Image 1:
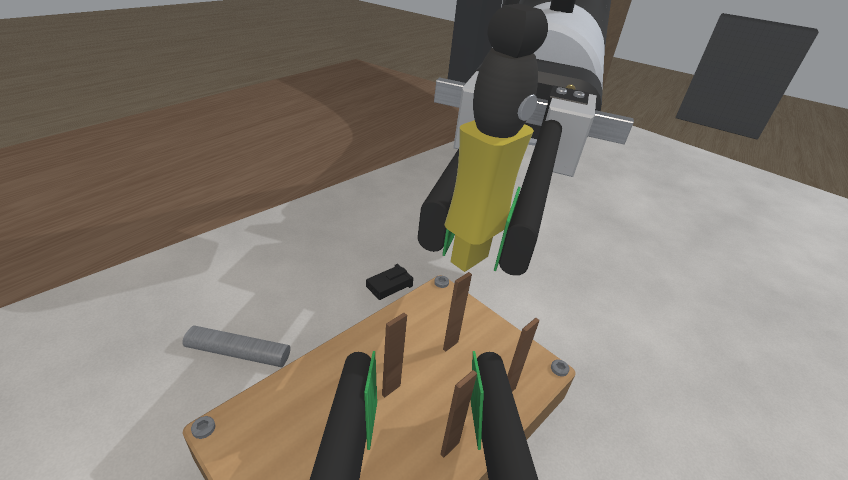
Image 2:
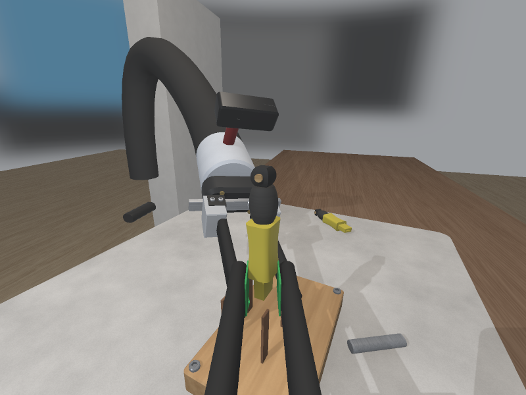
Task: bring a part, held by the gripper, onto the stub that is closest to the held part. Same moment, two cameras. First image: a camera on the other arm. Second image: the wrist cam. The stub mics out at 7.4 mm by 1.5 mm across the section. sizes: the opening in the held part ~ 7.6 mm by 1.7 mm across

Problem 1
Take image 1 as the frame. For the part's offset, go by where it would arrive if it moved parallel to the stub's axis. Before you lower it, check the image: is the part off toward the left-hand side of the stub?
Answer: No

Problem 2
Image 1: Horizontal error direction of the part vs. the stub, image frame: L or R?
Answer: R

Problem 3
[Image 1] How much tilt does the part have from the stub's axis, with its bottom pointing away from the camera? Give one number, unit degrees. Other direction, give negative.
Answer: 2

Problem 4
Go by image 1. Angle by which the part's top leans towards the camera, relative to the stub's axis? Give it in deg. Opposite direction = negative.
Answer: 2

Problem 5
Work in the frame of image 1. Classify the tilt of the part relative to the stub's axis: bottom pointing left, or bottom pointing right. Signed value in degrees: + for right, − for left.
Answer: -1

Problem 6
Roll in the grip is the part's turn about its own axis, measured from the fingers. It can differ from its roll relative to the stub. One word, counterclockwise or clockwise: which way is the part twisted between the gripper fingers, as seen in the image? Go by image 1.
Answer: clockwise

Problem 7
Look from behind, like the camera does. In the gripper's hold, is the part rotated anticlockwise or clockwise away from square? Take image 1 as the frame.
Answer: It's rotated clockwise by 26 degrees.

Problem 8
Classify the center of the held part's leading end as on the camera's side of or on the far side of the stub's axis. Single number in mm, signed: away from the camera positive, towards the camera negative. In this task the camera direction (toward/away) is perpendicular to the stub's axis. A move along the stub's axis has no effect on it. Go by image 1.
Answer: -4.0

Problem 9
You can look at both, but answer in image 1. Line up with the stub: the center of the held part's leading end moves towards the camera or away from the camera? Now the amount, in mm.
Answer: away, 4.0 mm
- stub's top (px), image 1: (463, 276)
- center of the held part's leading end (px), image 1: (469, 259)
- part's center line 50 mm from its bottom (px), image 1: (500, 113)
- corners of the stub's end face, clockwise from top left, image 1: (455, 279), (469, 271), (472, 273), (458, 282)
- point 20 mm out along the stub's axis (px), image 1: (472, 229)
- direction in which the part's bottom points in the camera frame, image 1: [-0.10, 0.78, 0.62]
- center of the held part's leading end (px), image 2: (263, 293)
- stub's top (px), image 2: (265, 312)
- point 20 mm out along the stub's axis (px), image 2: (266, 284)
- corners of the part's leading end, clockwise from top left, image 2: (263, 285), (272, 288), (263, 301), (253, 297)
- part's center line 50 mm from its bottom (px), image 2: (263, 213)
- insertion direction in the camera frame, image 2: [-0.02, 0.94, 0.33]
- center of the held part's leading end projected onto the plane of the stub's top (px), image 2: (263, 307)
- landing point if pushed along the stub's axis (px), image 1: (464, 284)

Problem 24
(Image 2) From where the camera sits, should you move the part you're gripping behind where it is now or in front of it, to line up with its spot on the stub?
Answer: In front

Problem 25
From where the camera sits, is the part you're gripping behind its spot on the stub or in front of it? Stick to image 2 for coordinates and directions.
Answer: Behind
